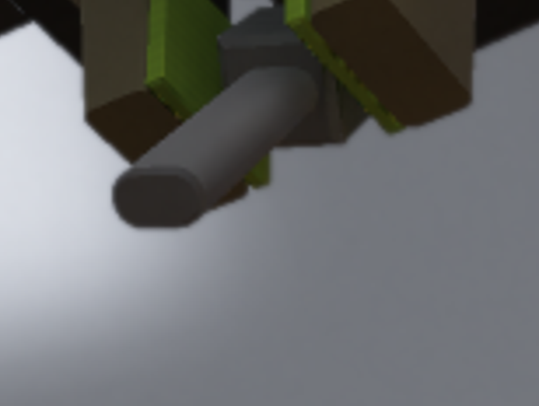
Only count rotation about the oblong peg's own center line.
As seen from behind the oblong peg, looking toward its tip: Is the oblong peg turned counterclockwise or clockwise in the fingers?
Counterclockwise

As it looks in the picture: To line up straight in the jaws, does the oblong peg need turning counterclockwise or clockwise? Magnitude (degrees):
19° counterclockwise

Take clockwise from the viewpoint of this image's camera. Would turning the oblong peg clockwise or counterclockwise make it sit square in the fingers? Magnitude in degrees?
19° counterclockwise

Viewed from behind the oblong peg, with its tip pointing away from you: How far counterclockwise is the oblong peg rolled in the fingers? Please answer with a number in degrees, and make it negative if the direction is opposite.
19
